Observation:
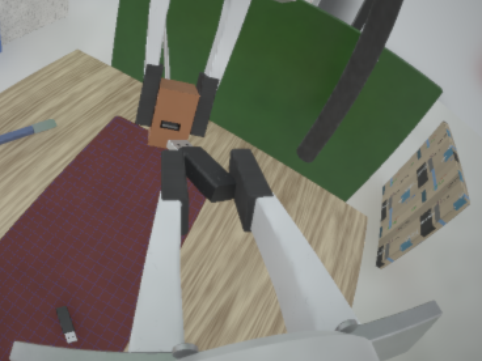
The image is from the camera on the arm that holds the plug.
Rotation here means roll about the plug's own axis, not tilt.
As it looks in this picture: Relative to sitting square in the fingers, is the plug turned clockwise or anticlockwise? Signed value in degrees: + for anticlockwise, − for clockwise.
-17
